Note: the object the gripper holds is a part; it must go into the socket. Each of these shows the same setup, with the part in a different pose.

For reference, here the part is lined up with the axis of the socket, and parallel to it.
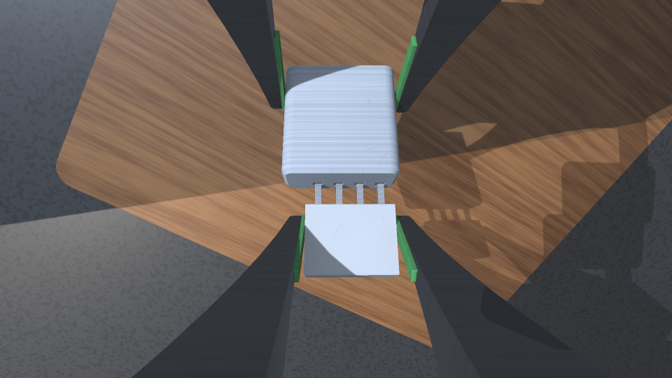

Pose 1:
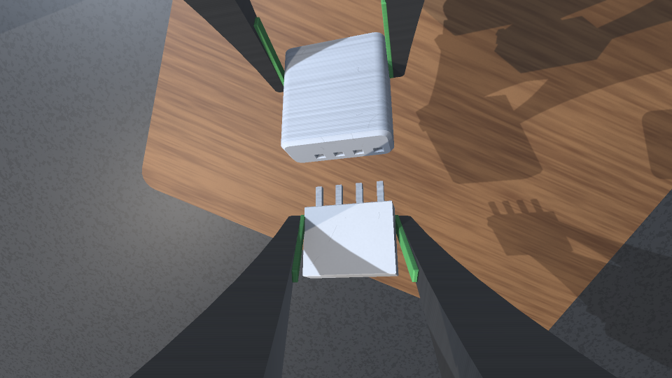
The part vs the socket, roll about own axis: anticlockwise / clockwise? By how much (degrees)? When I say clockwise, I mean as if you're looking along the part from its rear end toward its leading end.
0 degrees
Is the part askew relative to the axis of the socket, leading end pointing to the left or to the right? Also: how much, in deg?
0 degrees
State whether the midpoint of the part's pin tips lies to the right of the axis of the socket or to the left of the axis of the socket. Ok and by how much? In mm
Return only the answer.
0.0 mm
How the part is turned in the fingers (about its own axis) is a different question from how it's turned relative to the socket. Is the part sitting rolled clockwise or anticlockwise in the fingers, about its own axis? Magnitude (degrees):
15 degrees anticlockwise
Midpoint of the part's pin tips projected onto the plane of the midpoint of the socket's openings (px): (348, 152)

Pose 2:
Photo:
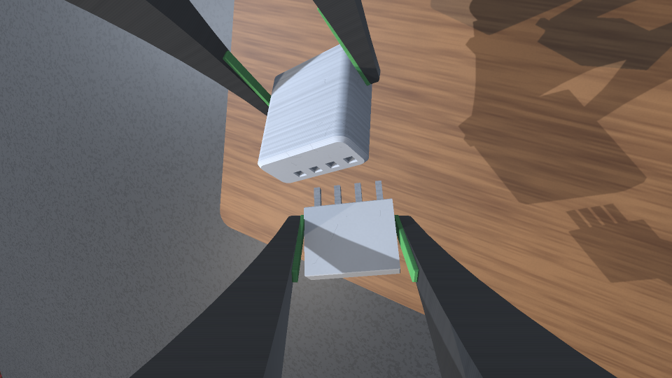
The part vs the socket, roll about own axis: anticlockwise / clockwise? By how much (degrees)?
26 degrees clockwise
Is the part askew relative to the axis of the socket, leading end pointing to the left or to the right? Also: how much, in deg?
7 degrees left
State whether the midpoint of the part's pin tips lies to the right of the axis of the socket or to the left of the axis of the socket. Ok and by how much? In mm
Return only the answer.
9.7 mm right
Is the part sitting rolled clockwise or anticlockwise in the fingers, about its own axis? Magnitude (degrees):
10 degrees anticlockwise
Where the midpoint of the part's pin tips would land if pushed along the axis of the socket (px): (348, 176)
